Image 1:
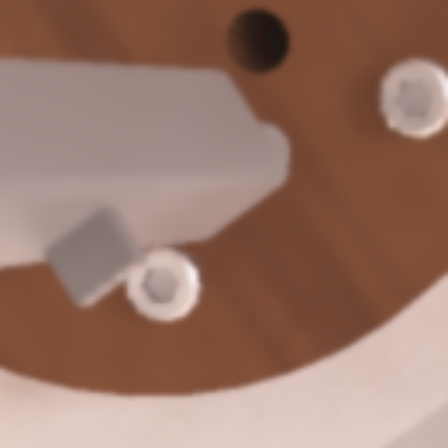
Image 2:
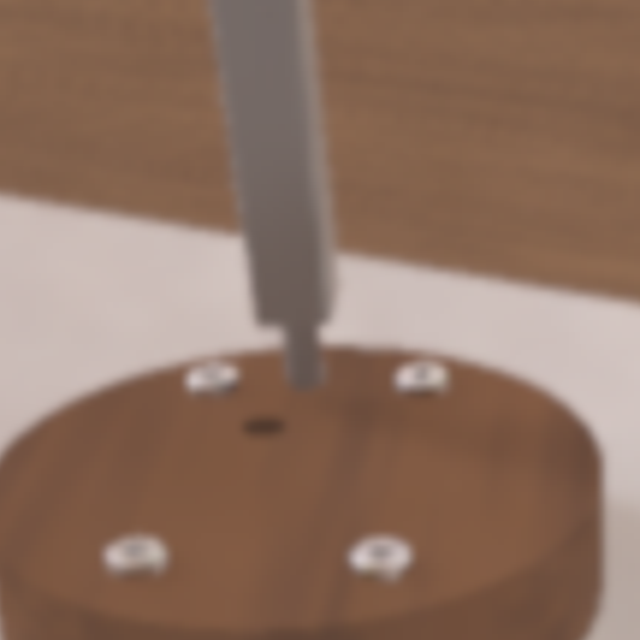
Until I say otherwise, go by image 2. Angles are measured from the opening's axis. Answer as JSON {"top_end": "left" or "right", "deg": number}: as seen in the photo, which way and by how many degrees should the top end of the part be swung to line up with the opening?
{"top_end": "right", "deg": 2}

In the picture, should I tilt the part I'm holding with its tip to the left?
Yes

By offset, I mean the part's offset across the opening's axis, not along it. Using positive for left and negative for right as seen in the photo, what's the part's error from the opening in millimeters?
-4 mm

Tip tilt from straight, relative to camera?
8° away from the camera.

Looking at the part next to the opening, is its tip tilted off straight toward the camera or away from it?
Its tip is tilted off away from the camera.

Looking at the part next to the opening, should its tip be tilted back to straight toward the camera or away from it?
Its tip should be tilted back toward the camera.

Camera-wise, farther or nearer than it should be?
Farther

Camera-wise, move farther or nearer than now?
Nearer

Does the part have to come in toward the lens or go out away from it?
in
